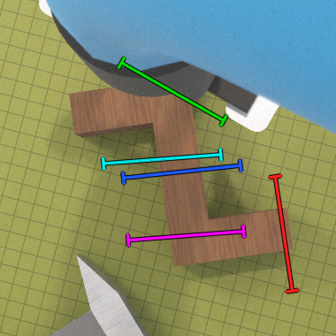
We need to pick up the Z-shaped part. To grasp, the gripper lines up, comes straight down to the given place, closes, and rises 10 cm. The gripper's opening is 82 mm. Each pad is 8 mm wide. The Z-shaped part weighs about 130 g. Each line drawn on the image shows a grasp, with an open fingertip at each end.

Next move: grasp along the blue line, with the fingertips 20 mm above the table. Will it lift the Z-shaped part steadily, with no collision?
Yes
